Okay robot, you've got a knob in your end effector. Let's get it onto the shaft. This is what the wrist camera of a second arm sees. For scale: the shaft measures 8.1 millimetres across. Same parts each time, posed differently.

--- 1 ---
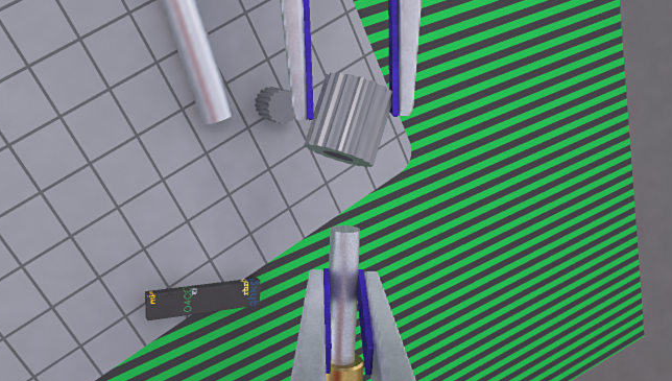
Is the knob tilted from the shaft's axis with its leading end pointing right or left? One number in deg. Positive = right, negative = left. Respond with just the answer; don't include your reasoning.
-15
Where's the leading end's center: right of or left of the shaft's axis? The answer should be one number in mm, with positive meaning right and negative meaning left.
-2.6
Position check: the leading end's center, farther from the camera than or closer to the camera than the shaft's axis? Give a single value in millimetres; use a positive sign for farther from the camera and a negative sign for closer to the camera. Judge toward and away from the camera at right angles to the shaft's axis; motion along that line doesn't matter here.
-2.8
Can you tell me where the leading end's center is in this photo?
(338, 155)
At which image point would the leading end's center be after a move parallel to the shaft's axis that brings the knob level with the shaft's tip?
(335, 231)
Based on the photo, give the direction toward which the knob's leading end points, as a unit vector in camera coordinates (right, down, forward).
[-0.30, 0.95, -0.07]

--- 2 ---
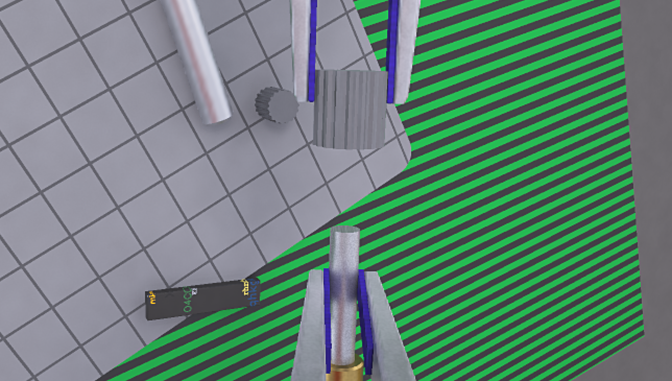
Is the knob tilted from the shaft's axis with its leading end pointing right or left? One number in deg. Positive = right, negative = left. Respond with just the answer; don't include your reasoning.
0
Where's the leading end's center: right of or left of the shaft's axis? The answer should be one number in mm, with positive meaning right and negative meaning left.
0.0
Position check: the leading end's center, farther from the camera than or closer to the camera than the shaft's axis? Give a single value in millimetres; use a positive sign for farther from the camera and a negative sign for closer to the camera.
0.0
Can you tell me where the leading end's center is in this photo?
(348, 145)
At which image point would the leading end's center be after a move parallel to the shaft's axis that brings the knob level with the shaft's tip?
(345, 229)
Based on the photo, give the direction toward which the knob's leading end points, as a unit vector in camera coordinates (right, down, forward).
[-0.02, 0.98, 0.20]
